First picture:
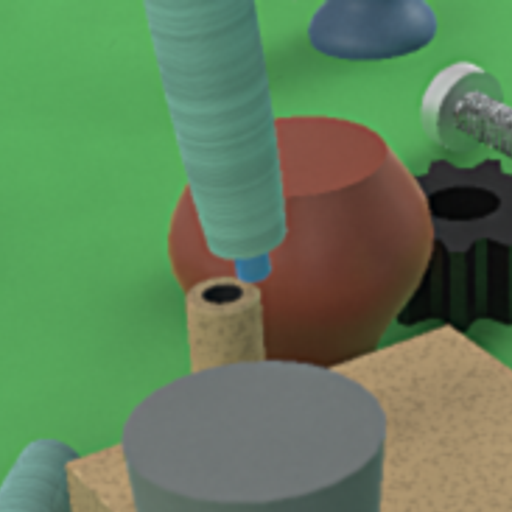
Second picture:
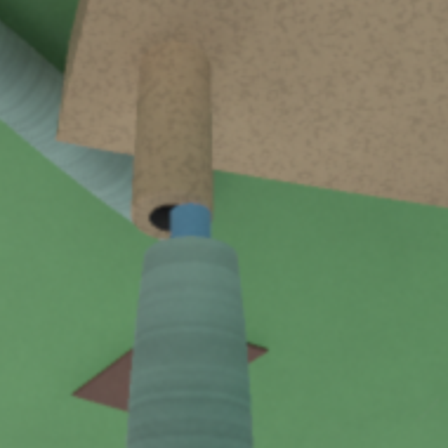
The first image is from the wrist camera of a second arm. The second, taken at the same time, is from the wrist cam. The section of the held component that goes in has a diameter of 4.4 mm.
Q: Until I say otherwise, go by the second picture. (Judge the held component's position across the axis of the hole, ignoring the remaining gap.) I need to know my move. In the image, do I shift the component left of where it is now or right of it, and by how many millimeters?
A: Left of it, 2 mm
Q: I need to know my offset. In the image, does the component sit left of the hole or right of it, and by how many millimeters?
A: Right of it, 2 mm
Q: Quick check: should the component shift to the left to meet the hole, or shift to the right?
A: It should shift to the left.
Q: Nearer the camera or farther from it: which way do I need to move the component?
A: Farther from it.
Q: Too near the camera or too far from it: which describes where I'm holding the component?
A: Too near the camera.
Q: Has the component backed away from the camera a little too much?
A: No
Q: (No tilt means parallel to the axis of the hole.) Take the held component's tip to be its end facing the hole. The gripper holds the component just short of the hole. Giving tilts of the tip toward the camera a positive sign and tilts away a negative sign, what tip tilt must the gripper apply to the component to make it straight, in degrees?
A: -9°
